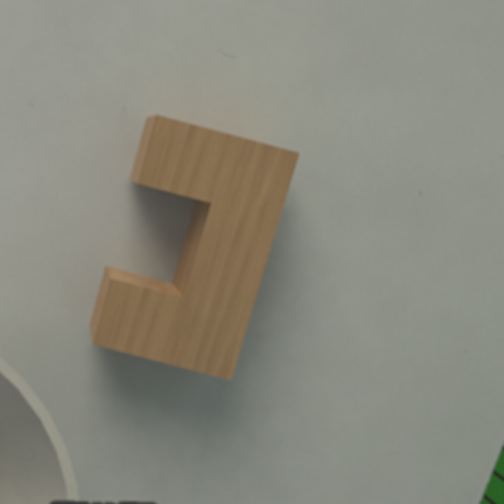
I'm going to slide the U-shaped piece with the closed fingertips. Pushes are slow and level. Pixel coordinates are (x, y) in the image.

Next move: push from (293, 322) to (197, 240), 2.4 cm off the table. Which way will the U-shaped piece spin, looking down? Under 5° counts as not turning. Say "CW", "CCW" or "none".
none
